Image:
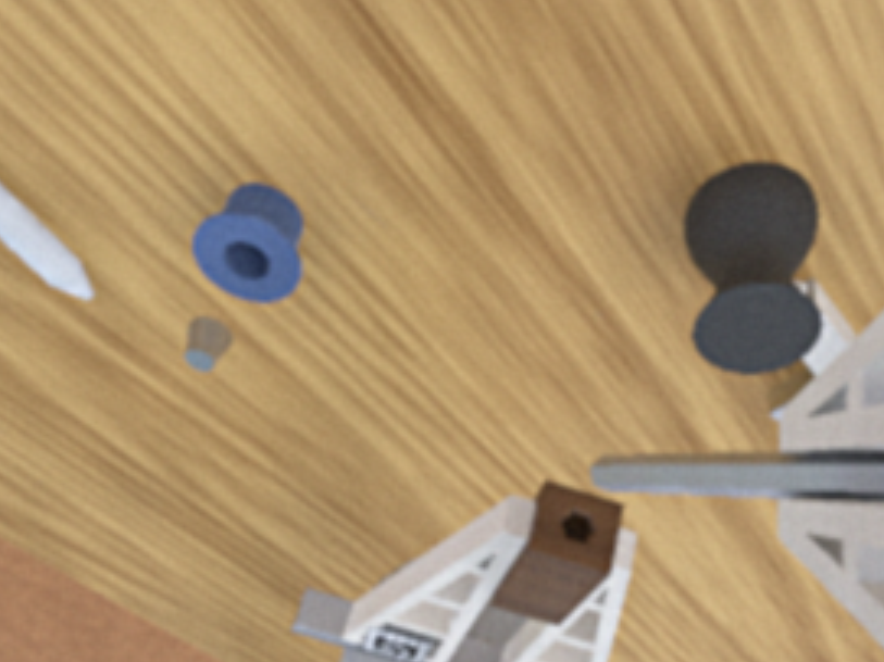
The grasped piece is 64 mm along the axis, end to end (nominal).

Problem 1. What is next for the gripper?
Tilt the grasped piece's tail end 17° left and 24° toward the top of the picture, pivoting on its tip. Shift the grasped piece 2.5 mm right. Then guide it straight in.

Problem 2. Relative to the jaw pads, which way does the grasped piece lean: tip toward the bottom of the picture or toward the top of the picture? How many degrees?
0°

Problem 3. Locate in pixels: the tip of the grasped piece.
[603, 473]

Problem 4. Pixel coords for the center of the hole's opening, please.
[578, 526]

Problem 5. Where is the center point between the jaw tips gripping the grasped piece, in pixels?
[812, 475]

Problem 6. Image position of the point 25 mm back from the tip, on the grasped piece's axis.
[711, 474]

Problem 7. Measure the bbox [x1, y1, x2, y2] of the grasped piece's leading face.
[589, 455, 616, 490]

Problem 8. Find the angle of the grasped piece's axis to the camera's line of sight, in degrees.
35

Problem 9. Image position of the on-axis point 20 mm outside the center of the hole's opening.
[615, 478]

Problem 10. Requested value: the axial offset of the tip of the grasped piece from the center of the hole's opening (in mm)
21.2

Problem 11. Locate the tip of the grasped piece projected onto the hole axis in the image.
[617, 475]

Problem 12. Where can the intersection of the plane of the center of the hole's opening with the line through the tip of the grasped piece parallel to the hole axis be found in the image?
[564, 524]
